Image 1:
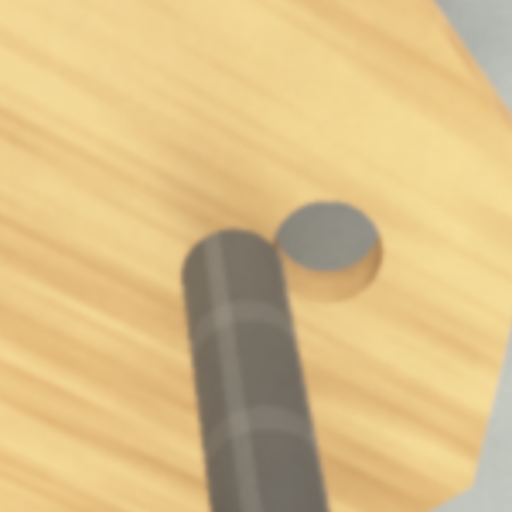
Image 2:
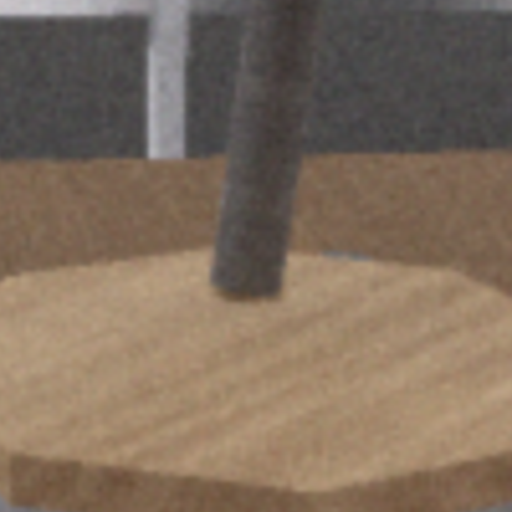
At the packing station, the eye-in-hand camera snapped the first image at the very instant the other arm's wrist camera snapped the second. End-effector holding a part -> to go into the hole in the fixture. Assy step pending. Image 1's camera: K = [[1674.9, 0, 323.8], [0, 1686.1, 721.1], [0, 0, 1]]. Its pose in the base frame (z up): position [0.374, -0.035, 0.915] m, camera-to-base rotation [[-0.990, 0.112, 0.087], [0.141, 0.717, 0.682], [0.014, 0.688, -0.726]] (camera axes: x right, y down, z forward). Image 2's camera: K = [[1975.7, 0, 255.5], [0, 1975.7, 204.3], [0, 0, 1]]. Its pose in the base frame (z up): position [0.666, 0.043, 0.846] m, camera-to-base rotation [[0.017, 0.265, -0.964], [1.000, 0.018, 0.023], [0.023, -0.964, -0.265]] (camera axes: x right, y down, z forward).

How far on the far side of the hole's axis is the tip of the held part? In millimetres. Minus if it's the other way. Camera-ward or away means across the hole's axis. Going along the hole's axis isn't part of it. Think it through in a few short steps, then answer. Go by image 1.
Image 1: tip at (232,274), hole at (327,253)
Image 2: tip at (245,287), hole at (251,291)
Let g be the gap along the axis, d the offset away from image 1's camera, and s the offset to the right in image 1
s ≈ -9.8 mm
In image 1 it looks 1.8 mm out along the axis: 0.47 g + 0.88 d + 0.05 s = 1.8
In image 2 it looks 0.6 mm out along the axis: 0.95 g - 0.04 d + 0.3 s = 0.6
Solving: g = 3.8 mm, d = 0.6 mm
Answer: 0.6
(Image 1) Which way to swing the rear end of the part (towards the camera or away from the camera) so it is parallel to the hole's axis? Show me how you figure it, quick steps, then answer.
Tip at (232,274)
30 mm back along its center line: (263,467)
If it were straight, that would be at (223,440)
The difference has a component of 29.0 px away from the camera
At about 9.26 px/mm, that's 29.0 / 9.26 = 3.1 mm
Its rear end leans asin(3.1 / 30) = 6° that way, so its tip points towards the camera
Answer: towards
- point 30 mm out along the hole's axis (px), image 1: (332,413)
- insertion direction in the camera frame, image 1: [-0.01, -0.69, 0.73]
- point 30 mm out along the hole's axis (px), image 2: (255,95)
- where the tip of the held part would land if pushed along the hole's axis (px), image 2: (244,311)
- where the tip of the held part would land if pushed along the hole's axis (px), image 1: (233,256)
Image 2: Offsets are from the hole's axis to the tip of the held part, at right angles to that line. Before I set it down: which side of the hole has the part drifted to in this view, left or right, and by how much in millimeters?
Left, 0.9 millimeters
